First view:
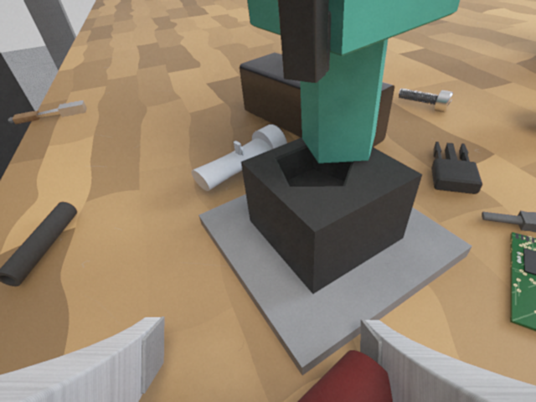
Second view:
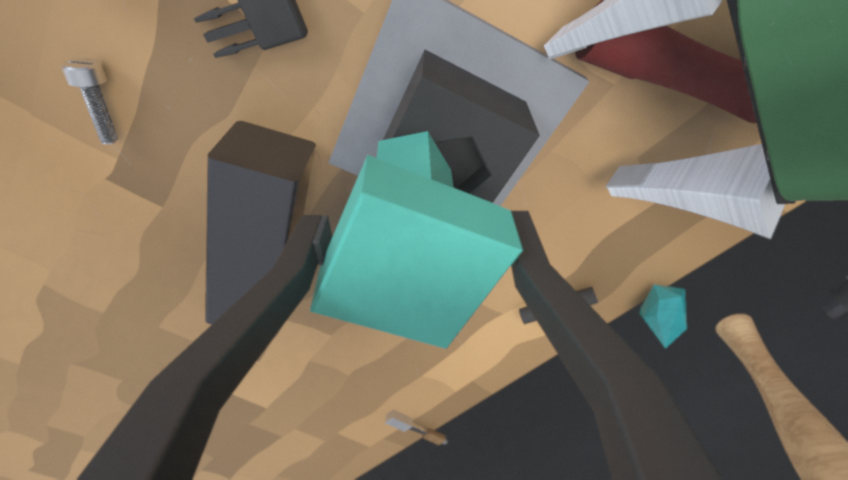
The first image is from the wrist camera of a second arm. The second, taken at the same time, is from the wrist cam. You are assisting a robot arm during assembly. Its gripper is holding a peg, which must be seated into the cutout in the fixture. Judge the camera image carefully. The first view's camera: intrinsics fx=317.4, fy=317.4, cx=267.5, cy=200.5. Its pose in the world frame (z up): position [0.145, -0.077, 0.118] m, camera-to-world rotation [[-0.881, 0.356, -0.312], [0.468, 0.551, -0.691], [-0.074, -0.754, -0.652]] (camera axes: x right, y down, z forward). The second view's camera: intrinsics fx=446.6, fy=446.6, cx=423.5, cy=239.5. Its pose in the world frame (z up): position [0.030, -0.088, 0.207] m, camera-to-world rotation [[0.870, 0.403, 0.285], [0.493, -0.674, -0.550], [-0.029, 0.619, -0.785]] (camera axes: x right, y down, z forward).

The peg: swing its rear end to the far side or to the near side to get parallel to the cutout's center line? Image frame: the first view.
Far side

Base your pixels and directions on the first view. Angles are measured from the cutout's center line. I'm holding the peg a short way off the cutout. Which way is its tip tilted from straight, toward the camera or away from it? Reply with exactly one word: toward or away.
away

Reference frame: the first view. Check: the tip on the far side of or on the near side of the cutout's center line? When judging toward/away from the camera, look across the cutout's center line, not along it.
Far side

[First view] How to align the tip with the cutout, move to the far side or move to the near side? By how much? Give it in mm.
Near side, 14.1 mm

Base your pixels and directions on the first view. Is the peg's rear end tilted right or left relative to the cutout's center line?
Left

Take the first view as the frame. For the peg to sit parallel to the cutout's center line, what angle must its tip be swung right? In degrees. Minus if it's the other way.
-1.5
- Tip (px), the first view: x=339, y=142
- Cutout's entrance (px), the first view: x=314, y=164
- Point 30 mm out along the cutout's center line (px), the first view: x=316, y=93
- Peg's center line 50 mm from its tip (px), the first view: x=346, y=13
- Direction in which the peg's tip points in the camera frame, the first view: [0.11, 0.72, 0.68]
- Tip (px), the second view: x=410, y=166
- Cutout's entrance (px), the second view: x=451, y=171
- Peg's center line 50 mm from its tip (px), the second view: x=410, y=243
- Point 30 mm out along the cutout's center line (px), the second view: x=452, y=213
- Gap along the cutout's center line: 2.1 mm
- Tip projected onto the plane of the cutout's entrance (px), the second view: x=410, y=163
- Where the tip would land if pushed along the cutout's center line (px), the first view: x=339, y=147

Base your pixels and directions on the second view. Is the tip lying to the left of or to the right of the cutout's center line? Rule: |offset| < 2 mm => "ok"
Left
